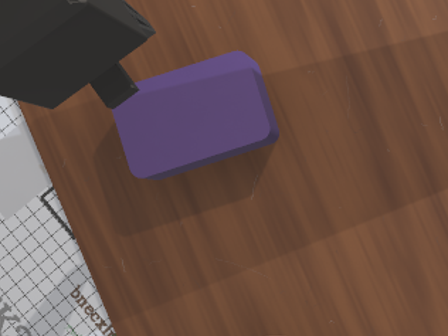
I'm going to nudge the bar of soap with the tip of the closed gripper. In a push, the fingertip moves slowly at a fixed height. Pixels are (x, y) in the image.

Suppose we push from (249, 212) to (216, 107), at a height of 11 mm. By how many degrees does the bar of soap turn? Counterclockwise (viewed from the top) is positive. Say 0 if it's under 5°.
30
